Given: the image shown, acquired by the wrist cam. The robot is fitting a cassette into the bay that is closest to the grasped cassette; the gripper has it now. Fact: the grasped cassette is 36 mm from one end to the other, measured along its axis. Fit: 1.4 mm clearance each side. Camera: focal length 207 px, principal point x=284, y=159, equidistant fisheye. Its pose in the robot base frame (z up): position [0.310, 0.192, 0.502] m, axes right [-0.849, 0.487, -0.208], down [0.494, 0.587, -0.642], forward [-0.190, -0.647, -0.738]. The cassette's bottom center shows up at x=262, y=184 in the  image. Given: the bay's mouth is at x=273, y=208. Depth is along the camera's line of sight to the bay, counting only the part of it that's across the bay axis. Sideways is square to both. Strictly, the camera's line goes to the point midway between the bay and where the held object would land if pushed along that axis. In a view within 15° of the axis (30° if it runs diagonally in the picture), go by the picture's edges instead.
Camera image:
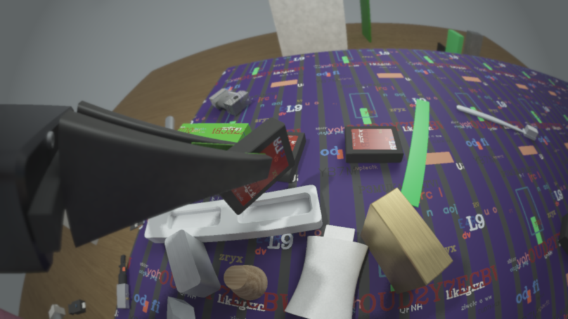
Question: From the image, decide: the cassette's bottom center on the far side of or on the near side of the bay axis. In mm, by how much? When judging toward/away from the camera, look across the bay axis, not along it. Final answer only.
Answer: far side, 4.8 mm
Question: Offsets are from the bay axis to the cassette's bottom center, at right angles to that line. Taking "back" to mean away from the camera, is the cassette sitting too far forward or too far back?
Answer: too far back
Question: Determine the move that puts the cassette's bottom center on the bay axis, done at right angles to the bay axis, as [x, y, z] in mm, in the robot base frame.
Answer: [1.8, 4.8, 0.0]
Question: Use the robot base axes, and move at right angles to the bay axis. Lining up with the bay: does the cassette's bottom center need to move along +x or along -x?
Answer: +x
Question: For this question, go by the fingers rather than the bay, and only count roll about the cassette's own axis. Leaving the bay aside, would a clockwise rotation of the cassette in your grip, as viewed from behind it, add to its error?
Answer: Yes
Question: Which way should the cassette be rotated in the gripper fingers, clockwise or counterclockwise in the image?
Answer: Counterclockwise
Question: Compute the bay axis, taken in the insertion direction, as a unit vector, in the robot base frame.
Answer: [0.00, 0.00, -1.00]
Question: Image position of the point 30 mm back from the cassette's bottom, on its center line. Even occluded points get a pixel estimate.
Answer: x=247, y=154
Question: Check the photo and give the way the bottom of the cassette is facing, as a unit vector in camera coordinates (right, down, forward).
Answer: [0.21, 0.64, 0.74]
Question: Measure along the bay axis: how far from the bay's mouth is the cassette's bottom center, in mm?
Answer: 26.1 mm
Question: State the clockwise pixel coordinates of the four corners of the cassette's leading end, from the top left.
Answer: x=228, y=204, x=283, y=156, x=295, y=163, x=238, y=215
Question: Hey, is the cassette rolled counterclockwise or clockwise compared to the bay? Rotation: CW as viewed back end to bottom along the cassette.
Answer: counterclockwise
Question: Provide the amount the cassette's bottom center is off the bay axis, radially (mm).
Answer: 5.1 mm
